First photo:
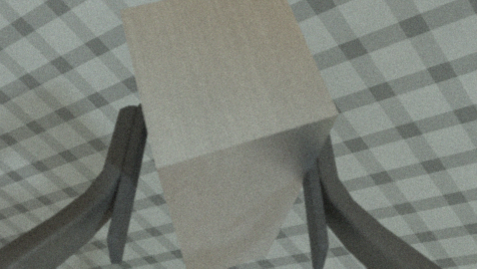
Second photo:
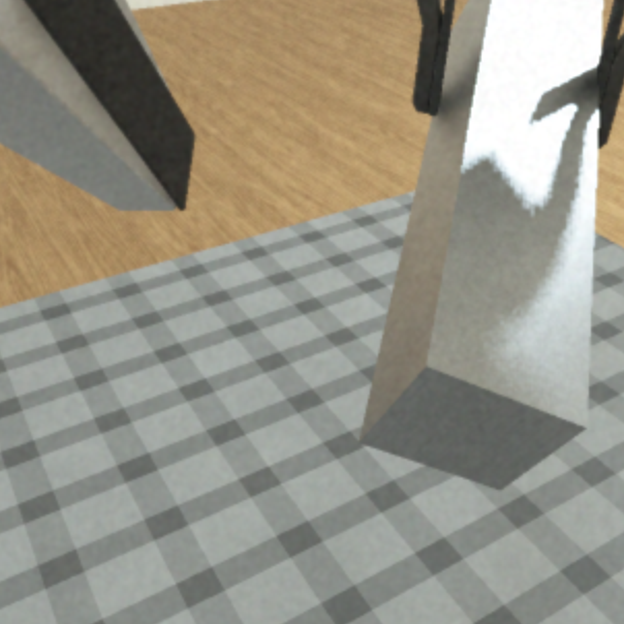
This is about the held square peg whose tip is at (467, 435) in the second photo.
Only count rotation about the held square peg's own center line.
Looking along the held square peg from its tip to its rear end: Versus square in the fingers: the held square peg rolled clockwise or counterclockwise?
Clockwise
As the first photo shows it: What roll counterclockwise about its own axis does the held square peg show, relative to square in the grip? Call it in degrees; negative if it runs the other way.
+19
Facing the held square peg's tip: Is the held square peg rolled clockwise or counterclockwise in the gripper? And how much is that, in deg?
Clockwise, 19 deg
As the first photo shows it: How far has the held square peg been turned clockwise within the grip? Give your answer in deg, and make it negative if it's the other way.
-19
